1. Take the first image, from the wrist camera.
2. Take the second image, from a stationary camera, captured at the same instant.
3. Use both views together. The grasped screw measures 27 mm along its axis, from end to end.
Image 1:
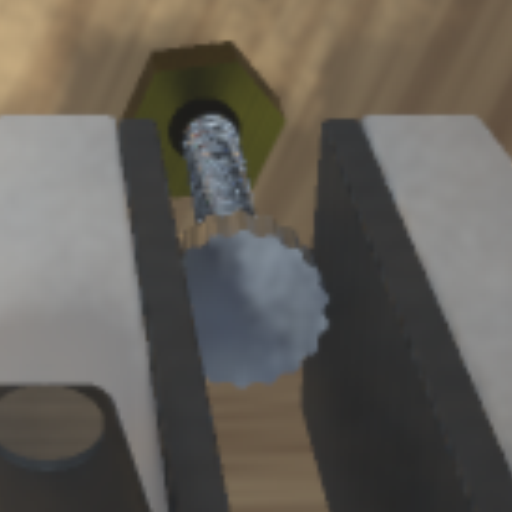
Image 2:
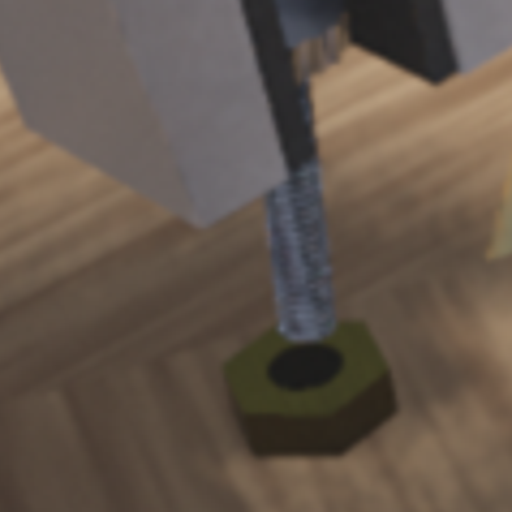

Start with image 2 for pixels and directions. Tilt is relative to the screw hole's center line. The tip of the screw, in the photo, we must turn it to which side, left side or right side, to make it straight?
right
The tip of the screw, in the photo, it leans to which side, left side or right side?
left
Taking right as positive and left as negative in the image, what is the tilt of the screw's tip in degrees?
-4°
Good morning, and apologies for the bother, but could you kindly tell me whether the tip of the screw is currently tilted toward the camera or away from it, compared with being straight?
Away
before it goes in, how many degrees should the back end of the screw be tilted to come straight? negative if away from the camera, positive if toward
-3°
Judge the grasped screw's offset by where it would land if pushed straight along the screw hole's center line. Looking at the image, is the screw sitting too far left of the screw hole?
No
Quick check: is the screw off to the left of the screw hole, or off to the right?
It's off to the right.
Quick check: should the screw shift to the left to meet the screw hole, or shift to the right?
It should shift to the left.
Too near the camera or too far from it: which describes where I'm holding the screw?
Too near the camera.
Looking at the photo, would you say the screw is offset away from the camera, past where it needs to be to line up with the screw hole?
No
